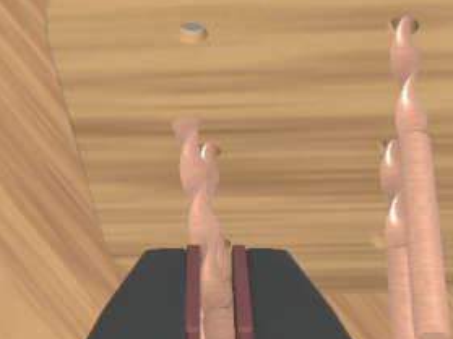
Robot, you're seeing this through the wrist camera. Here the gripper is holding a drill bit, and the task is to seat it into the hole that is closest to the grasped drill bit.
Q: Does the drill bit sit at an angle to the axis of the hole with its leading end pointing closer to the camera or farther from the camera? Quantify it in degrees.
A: 12° farther
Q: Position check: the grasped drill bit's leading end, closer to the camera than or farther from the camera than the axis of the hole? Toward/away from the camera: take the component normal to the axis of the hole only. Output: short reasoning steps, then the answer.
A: Leading end at (187, 121), hole at (191, 33)
Gap along the axis ≈ 9.0 mm
Pushed straight in, it lands at (189, 60)
Its miss has a component of 27.6 px farther from the camera
Scale that way ≈ 5.37 px/mm
Offset = 27.6 / 5.37 = 5.1 mm
=> Farther
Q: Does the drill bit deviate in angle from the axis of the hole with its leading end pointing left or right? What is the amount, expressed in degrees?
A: 8° left
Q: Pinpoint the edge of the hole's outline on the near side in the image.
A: (192, 23)
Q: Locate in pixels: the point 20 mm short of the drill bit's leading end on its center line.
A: (208, 250)
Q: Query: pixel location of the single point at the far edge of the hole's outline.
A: (191, 43)
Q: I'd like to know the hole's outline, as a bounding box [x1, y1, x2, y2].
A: [175, 23, 207, 43]
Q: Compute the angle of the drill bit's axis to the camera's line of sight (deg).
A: 43
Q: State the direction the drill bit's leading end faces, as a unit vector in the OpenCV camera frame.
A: [-0.12, -0.67, 0.73]
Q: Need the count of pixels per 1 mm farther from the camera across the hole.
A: 5.5
